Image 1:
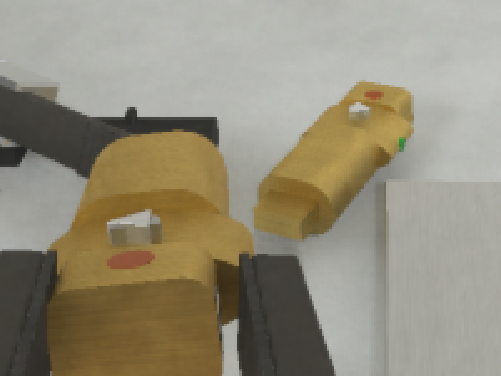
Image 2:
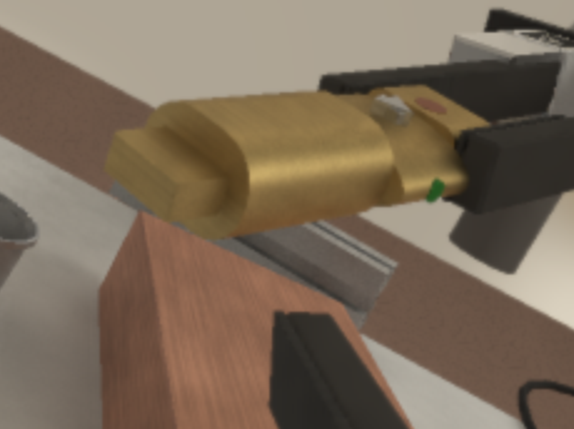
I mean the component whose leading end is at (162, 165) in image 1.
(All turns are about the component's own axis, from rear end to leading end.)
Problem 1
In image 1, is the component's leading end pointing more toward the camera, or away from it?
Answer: Away
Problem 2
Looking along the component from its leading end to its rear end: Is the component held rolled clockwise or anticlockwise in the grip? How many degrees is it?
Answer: Clockwise, 8 deg
